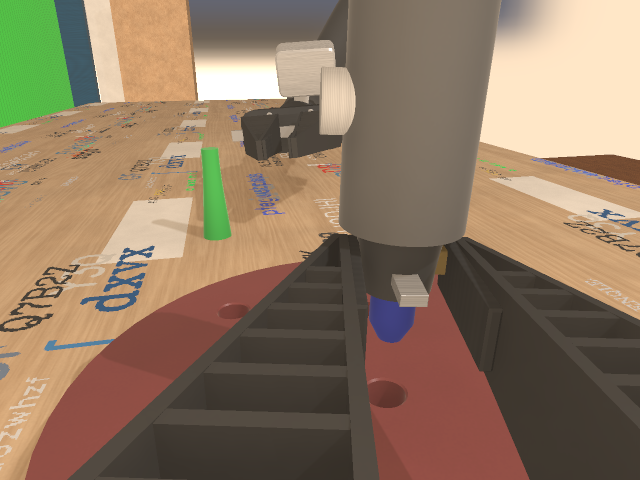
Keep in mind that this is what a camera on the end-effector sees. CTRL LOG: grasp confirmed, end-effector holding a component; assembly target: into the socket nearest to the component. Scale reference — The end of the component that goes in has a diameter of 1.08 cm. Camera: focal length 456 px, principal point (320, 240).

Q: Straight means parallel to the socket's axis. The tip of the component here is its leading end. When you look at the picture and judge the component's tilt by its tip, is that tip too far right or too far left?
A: The tip is too far left.

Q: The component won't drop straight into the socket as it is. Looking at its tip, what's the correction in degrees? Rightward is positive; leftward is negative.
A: +2.3°

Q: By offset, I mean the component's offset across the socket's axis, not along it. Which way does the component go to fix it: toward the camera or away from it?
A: Away from the camera, 5.0 mm.
